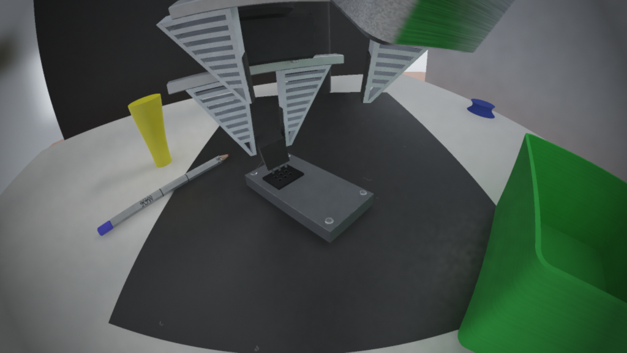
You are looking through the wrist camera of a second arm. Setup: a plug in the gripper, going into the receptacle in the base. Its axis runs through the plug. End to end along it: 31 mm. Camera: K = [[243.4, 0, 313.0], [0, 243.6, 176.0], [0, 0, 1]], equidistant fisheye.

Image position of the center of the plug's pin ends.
(278, 167)
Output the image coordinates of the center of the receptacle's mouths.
(283, 175)
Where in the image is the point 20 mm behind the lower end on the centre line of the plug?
(272, 148)
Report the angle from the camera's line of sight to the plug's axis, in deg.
39
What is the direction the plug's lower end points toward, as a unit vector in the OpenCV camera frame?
[0.09, 0.57, 0.82]
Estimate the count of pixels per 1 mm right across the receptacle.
1.3
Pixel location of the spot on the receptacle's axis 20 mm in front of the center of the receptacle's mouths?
(280, 151)
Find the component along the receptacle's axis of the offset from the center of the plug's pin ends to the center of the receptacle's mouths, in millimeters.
9
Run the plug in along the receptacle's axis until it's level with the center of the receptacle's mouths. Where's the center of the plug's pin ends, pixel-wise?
(279, 177)
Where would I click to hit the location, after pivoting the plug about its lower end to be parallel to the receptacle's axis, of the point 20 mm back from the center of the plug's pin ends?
(274, 142)
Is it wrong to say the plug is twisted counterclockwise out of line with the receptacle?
Yes
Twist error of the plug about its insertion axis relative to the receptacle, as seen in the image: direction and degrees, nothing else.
clockwise 19°
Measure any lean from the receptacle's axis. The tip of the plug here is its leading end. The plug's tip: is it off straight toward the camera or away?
Away, by 20°.
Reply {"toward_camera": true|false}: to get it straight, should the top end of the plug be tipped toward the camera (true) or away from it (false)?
{"toward_camera": false}
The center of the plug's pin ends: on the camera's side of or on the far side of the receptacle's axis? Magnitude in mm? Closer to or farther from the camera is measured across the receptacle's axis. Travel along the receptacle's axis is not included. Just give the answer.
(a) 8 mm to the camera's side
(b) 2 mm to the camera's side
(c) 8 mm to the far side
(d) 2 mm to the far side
b
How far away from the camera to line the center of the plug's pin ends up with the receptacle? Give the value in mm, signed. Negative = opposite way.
2
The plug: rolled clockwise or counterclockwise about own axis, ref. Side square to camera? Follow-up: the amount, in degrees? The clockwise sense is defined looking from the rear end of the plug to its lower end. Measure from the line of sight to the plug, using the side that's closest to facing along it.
9° counterclockwise
